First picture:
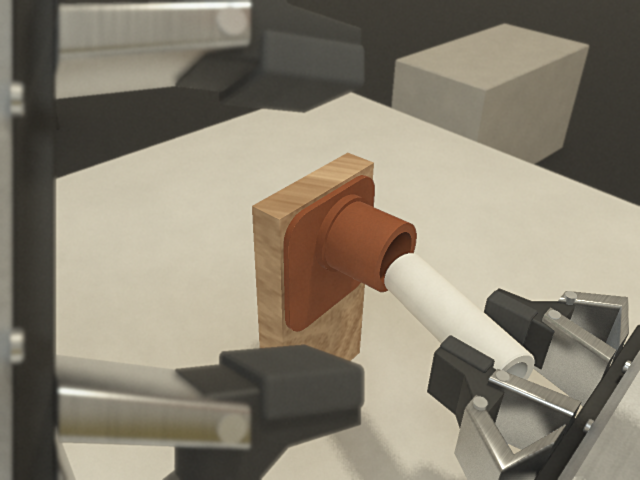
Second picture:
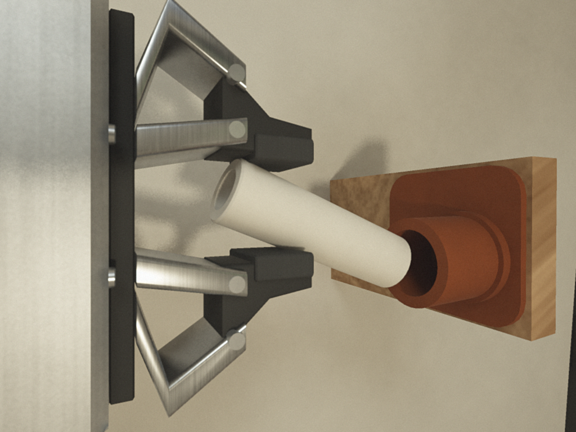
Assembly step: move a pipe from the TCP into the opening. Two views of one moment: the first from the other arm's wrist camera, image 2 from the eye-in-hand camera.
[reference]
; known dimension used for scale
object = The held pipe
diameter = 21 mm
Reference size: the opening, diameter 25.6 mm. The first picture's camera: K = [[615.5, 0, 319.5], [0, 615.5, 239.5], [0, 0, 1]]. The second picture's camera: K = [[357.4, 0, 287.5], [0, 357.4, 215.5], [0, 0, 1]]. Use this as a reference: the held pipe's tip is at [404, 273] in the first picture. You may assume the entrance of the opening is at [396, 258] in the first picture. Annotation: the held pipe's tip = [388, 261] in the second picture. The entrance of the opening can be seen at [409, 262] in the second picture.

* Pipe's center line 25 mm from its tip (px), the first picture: [437, 304]
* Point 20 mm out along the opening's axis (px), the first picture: [434, 276]
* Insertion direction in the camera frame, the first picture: [-0.77, -0.38, 0.52]
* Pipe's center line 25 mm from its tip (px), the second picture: [341, 240]
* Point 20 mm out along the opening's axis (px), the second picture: [369, 267]
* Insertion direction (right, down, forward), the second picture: [0.89, -0.03, 0.46]
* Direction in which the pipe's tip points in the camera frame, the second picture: [0.81, 0.36, 0.46]
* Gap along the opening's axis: 5.2 mm
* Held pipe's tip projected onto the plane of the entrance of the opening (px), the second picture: [398, 259]
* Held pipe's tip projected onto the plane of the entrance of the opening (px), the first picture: [394, 268]
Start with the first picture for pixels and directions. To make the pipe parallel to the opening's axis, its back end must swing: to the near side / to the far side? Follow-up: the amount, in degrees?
Far side, 19°
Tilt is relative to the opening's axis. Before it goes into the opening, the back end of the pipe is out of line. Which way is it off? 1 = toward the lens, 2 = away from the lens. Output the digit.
1
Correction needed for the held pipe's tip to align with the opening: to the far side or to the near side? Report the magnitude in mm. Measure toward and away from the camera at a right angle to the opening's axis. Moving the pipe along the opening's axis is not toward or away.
Near side, 3.6 mm
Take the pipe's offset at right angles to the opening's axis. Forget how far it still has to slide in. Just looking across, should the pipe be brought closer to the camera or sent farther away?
closer
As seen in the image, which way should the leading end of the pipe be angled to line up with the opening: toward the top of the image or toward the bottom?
bottom
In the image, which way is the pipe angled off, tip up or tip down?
Tip up
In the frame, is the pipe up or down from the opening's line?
It's down from the line in the frame.
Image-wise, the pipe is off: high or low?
Low
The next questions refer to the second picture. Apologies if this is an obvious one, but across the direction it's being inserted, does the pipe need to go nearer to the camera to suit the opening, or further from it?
nearer
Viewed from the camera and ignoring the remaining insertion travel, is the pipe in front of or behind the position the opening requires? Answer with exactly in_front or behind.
behind
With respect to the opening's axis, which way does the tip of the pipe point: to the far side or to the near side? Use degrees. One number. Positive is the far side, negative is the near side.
7
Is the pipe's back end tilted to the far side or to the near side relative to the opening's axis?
Near side
